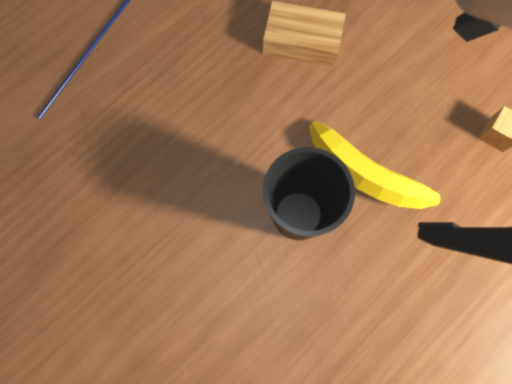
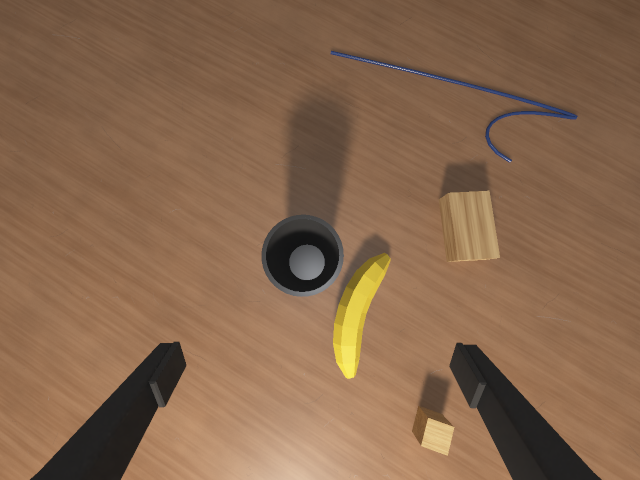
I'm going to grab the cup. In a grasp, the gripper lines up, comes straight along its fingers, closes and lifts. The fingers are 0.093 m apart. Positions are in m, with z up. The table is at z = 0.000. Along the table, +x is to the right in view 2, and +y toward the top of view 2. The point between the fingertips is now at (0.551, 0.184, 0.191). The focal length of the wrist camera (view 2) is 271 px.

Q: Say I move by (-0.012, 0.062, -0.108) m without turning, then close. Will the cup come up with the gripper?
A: Yes.

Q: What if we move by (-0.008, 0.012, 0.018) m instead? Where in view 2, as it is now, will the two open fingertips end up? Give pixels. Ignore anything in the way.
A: (128, 324) and (449, 325)

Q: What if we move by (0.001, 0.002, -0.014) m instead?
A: (203, 339) and (435, 340)

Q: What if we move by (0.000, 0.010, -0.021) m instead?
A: (210, 314) and (426, 315)

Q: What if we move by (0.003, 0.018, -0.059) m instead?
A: (241, 293) and (404, 293)
